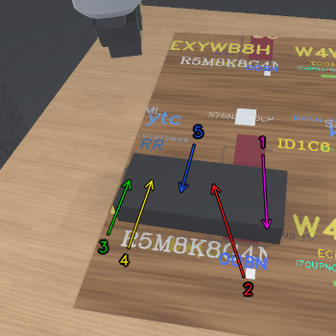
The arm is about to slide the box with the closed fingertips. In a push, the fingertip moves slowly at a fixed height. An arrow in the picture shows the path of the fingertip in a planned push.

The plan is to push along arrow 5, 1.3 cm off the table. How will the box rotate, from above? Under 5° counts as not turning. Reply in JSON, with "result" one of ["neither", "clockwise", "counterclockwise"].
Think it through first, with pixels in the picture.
The push goes from (194, 145) to (181, 191).
In the picture, it goes mostly down.
The center of mass is at (202, 196).
The push's line passes left of the center of mass.
Pushing down, left of the center of mass, turns it counterclockwise.
Answer: {"result": "counterclockwise"}
